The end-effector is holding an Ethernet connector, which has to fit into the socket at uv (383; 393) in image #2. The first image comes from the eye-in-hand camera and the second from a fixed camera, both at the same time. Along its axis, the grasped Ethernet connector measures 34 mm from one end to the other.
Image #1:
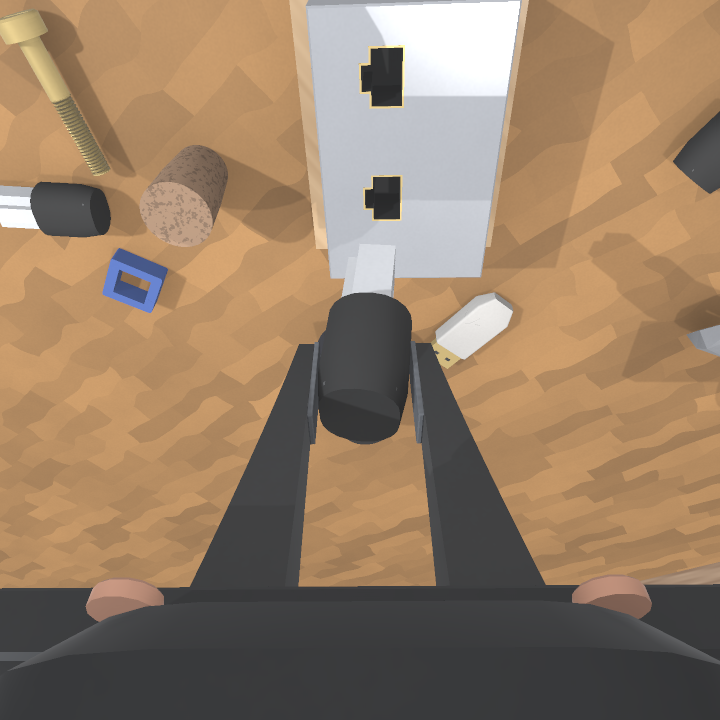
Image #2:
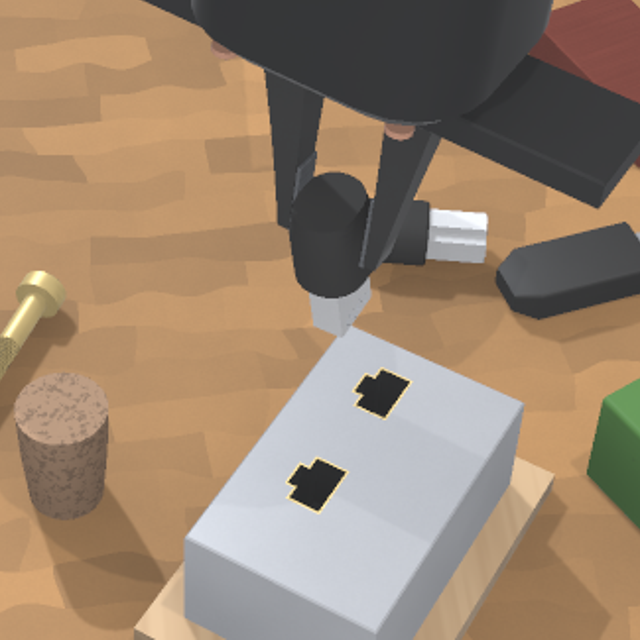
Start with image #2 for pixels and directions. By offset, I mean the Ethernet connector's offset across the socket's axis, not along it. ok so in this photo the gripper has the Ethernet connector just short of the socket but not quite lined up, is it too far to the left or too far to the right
too far to the left

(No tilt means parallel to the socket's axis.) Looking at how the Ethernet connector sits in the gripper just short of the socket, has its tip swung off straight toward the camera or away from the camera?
Its tip has swung 5° away from the camera.

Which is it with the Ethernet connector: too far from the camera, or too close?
Too close to the camera, 18 mm.

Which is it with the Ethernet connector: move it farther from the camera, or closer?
Move it farther from the camera, 18 mm.

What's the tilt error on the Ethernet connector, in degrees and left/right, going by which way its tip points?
7° right

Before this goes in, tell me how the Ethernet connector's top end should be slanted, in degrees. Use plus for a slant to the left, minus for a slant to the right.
-7°

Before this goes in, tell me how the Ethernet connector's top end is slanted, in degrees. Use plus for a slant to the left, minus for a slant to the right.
+7°
